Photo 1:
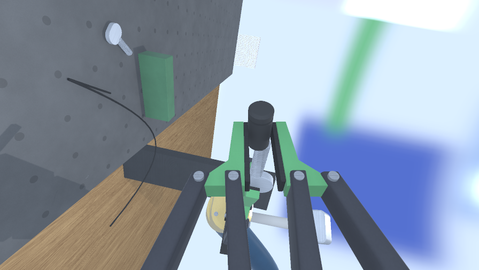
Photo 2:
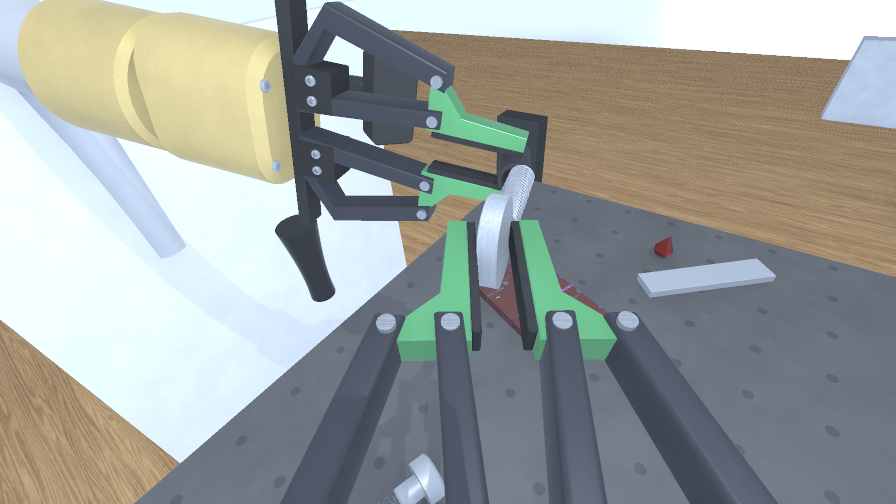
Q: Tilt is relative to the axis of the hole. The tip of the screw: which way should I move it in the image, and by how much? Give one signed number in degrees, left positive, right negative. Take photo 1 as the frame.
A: 5°
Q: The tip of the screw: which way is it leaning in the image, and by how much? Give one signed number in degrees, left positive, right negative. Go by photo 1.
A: -5°
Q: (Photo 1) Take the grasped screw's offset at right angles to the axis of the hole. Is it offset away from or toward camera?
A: Away
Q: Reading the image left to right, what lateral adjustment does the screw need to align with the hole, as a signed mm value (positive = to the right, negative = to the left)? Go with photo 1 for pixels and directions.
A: -3.5 mm
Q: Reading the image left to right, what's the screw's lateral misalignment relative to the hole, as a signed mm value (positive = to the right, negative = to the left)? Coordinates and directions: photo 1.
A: +3.5 mm
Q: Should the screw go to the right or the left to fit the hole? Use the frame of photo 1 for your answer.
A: It should go to the left.
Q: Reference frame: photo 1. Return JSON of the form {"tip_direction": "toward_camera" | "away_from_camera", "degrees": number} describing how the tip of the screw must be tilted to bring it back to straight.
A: {"tip_direction": "toward_camera", "degrees": 11}
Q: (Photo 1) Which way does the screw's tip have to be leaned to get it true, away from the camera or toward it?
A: Toward
